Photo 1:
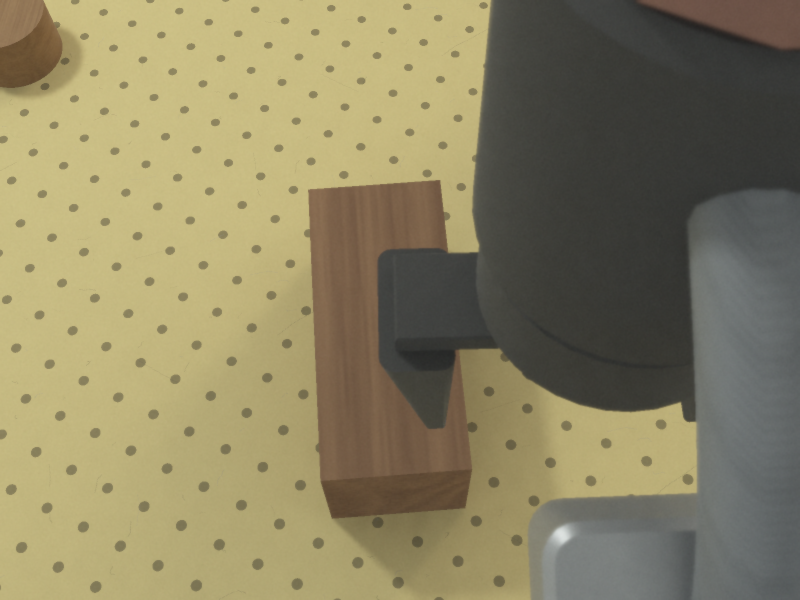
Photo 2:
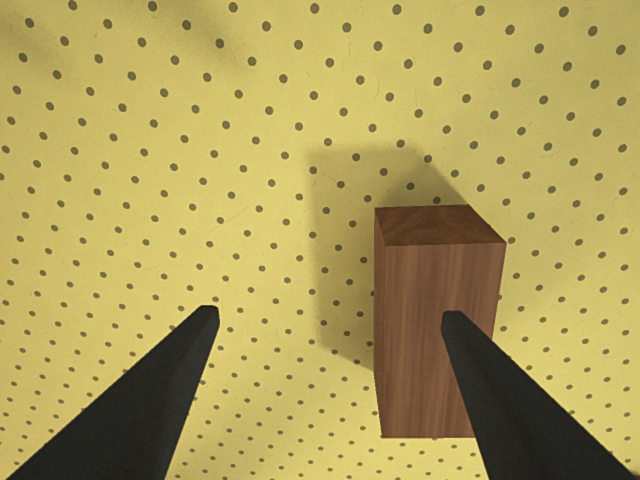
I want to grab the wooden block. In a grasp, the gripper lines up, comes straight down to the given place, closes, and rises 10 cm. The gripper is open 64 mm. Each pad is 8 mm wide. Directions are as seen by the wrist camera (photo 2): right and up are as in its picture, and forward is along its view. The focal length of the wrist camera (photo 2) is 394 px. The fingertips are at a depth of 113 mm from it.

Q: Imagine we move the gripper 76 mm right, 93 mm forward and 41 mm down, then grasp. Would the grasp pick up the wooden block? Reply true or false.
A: false

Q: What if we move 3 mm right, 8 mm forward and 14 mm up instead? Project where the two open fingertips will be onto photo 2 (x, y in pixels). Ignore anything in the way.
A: (235, 265) and (443, 269)

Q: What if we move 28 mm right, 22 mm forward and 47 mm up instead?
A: (315, 166) and (503, 169)

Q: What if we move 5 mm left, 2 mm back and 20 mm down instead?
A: (199, 387) and (425, 393)

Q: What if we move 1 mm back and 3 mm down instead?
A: (218, 325) and (442, 330)

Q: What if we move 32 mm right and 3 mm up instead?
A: (330, 305) and (554, 310)
